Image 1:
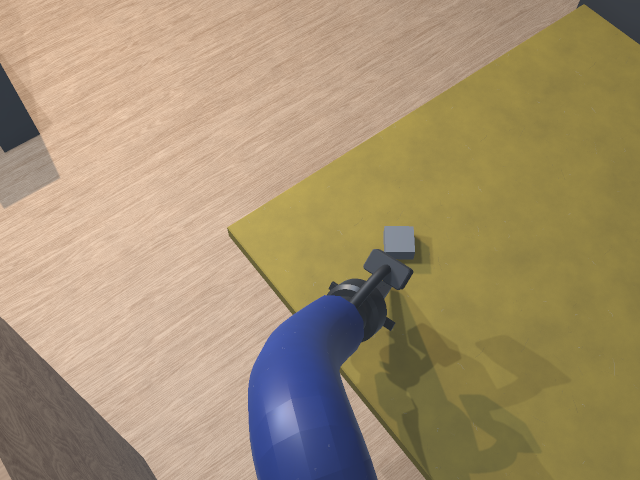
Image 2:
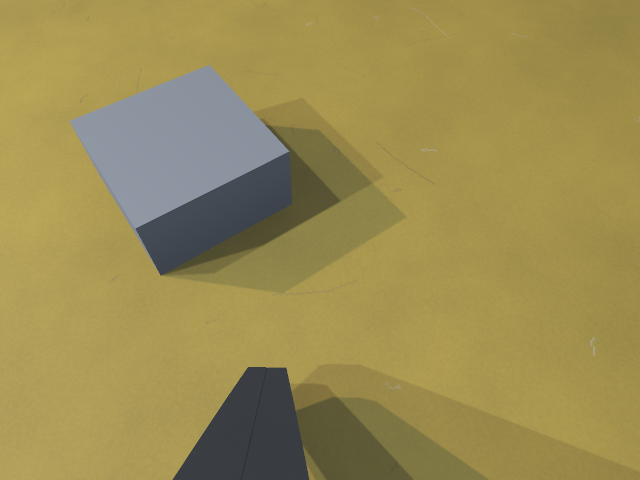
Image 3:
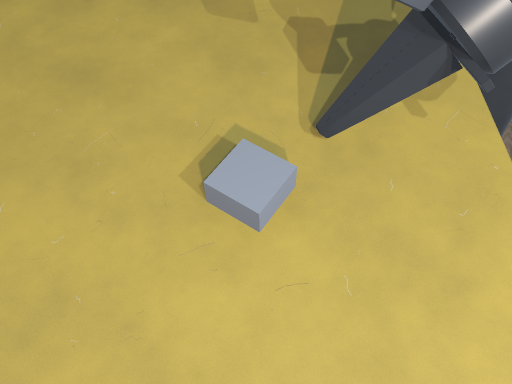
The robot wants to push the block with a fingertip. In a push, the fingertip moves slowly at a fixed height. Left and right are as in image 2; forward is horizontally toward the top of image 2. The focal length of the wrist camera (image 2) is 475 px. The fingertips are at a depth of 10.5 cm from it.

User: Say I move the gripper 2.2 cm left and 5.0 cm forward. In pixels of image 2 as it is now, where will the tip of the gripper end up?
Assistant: (200, 205)

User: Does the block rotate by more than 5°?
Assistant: No.

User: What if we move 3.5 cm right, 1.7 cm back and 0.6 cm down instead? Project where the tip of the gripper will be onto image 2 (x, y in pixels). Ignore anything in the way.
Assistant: (429, 475)

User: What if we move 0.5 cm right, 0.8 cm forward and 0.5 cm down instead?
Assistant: (294, 359)

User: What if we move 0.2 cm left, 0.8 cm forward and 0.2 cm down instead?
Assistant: (263, 354)
